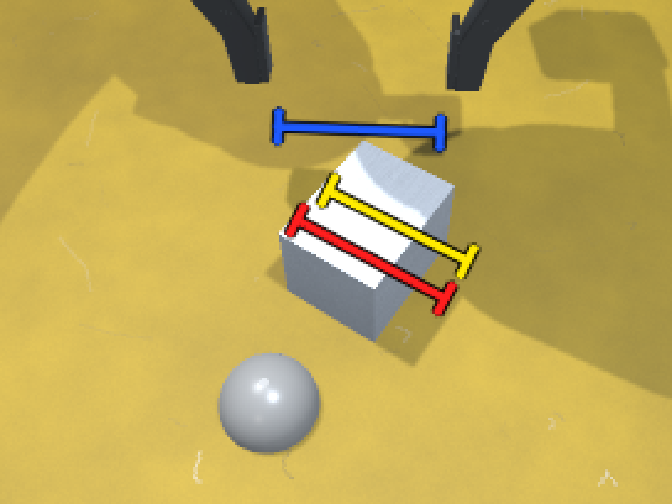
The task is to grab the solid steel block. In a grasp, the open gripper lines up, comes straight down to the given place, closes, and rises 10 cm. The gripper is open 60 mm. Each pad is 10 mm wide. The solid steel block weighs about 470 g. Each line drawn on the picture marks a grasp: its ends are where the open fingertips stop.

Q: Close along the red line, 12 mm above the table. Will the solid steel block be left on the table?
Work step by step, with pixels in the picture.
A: Open fingertips: [297, 220] and [445, 298]
Way in: clear.
The fingers overlap it by 22 mm from their tips.
Width at the pads: 36 mm
Once gripped, the pads press on it head-on.
Weight: about 470 g
Center of mass: [368, 240], 3 mm horizontally from the middle of where it's gripped
The pads can hold that.
Answer: No.
